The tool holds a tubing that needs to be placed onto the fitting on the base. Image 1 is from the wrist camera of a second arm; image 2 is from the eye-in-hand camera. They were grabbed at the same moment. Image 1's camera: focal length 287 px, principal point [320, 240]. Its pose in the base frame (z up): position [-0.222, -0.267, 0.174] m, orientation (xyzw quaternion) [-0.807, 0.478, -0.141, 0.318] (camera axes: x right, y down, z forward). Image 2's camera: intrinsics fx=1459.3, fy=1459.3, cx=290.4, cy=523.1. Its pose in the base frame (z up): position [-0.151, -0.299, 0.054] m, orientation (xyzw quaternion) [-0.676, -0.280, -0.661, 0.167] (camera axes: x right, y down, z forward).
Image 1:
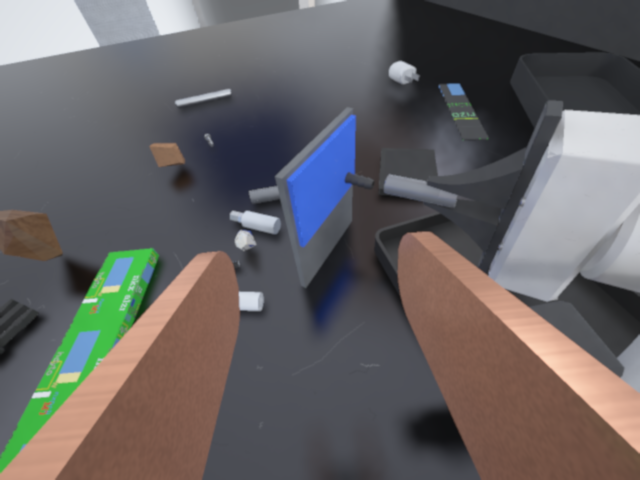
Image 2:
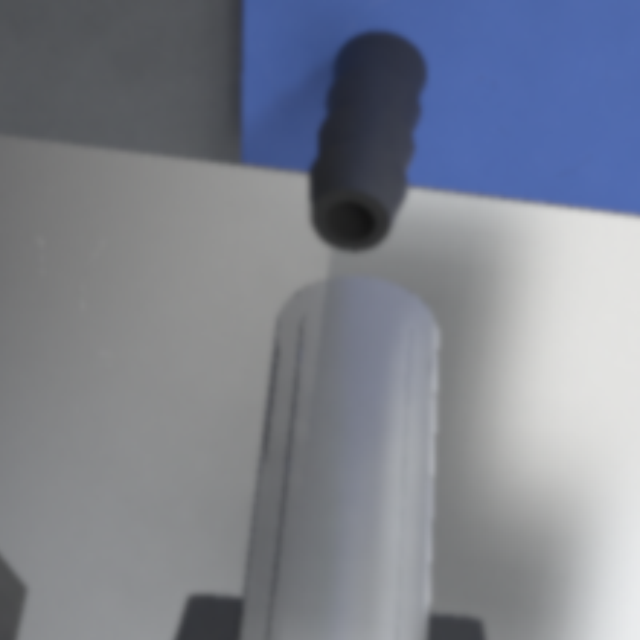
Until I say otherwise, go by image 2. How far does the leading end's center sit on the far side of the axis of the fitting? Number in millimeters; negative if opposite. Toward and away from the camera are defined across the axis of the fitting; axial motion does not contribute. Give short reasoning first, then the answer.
Image 2: leading end at [356, 331], fitting at [350, 221]
Image 1: leading end at [387, 183], fitting at [372, 184]
Let g be the gap along the axis, d the offset away from image 2's camera, and s the offset to the right in image 2
s ≈ 2.1 mm
In image 2 it looks 8.0 mm out along the axis: 0.66 g + 0.75 d - 0.01 s = 8.0
In image 1 it looks 8.8 mm out along the axis: 0.96 g + 0.22 d - 0.16 s = 8.8
Solving: g = 8.9 mm, d = 2.9 mm
Answer: 2.9
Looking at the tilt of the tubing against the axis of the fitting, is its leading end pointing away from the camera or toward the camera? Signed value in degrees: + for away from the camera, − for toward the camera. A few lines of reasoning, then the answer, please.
If it were straight, the tubing would be seen about 46° from end-on
It's seen about 47° from end-on
Its back end leans 47 - 46 = 1° away from the camera, so its leading end points toward the camera
Answer: -1
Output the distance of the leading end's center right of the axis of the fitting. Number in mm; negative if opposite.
2.1
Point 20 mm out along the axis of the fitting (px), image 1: [401, 193]
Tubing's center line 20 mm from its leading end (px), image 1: [416, 189]
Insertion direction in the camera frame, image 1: [-0.86, -0.34, 0.38]
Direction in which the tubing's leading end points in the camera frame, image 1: [-0.86, -0.28, 0.42]
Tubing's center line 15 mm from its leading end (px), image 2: [344, 487]
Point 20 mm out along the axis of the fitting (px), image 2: [312, 410]
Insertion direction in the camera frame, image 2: [0.16, -0.79, 0.60]
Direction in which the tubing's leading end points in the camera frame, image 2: [0.08, -0.81, 0.58]
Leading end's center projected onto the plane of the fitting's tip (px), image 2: [370, 253]
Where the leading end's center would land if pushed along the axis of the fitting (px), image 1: [374, 180]
